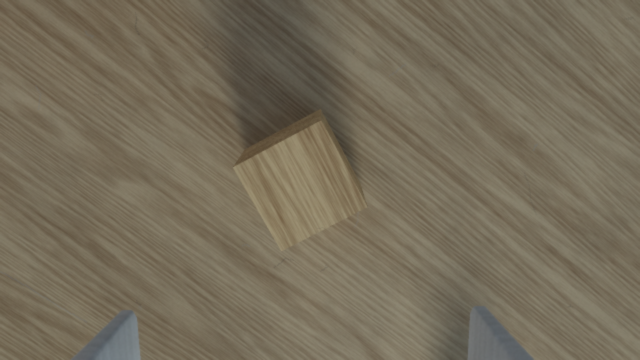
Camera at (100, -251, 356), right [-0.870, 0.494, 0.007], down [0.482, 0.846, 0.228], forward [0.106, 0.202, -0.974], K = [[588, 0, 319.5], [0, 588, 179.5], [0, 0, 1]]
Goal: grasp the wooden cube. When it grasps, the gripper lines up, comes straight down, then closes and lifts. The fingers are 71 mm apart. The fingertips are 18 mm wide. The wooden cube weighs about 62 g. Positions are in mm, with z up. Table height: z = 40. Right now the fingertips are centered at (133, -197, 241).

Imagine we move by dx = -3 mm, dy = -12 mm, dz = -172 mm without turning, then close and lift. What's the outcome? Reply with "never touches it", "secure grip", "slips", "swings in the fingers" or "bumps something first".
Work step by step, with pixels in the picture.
Open fingertips: (232, 148) and (375, 146)
Their height above the table: 29 mm
Way in: clear.
The fingers overlap it by 18 mm from their tips.
Width at the pads: 53 mm
Once gripped, the pads press on it about 10° from head-on.
Weight: about 62 g
Center of mass: (301, 176), 16 mm horizontally from the middle of where it's gripped
The pads can hold that.
Answer: secure grip

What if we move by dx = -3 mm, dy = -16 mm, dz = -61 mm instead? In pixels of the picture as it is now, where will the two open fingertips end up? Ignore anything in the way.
(175, 202) and (404, 200)
